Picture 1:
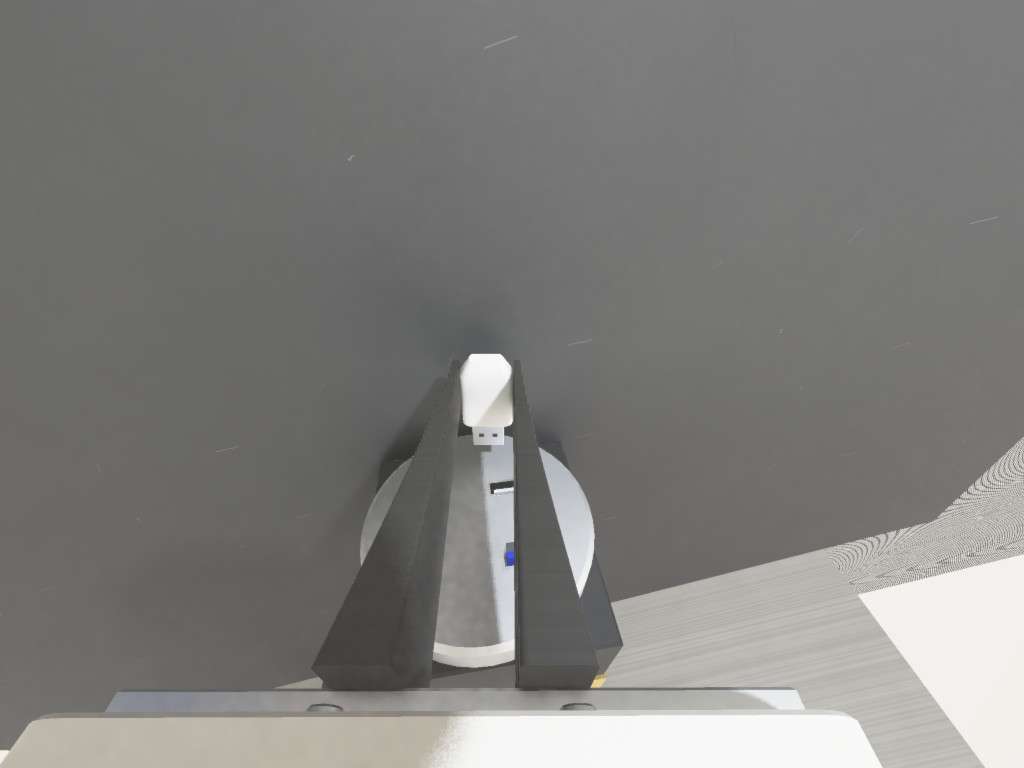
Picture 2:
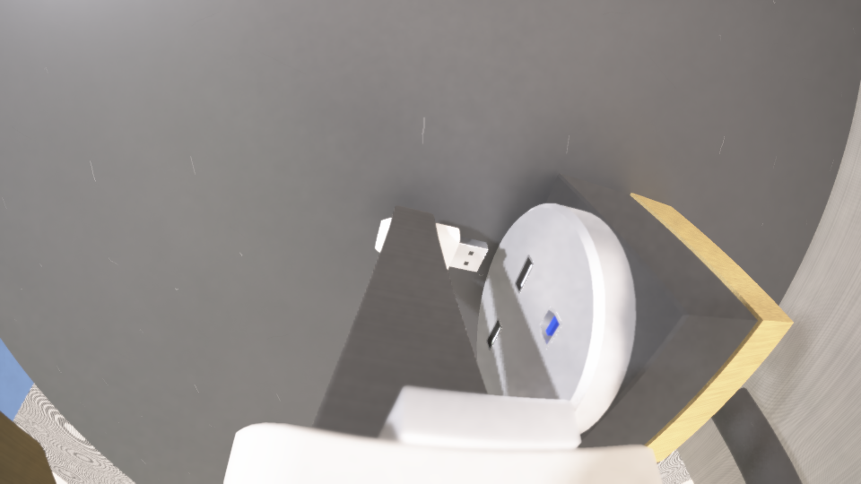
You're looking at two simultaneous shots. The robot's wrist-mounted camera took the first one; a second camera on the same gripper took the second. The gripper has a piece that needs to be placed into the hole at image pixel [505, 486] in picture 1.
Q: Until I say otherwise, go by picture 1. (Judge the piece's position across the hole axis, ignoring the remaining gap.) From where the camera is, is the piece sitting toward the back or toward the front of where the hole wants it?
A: back
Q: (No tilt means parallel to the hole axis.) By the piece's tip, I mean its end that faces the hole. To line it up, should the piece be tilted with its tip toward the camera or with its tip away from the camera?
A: Tilt it 4° with its tip away from the camera.
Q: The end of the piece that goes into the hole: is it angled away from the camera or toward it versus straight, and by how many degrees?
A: Toward the camera, 4°
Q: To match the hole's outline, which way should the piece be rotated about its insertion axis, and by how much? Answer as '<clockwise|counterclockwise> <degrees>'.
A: counterclockwise 8
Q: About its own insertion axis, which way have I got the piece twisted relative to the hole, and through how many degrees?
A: Clockwise, through 8 degrees.
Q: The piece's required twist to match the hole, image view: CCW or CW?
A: CCW
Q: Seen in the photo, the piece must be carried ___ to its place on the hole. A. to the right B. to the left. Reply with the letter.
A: A
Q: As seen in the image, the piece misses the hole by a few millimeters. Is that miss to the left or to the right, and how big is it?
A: To the left, 6.1 mm
